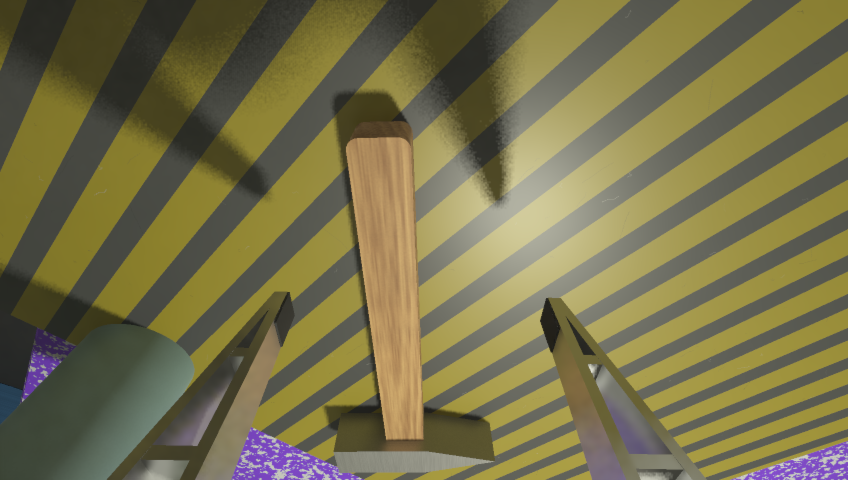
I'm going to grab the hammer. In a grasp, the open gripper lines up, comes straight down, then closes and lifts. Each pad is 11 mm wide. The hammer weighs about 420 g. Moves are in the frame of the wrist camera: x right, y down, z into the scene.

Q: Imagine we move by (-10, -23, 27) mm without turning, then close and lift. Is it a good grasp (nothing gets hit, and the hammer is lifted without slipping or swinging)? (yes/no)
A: no

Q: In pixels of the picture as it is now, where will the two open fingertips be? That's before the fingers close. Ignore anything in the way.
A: (289, 240) and (499, 245)

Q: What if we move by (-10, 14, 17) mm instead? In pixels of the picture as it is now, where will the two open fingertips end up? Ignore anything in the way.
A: (283, 332) and (505, 337)

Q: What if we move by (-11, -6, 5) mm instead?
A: (267, 286) and (508, 291)

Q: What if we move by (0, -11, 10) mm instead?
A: (301, 269) and (534, 274)

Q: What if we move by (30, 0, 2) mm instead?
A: (378, 302) and (624, 308)
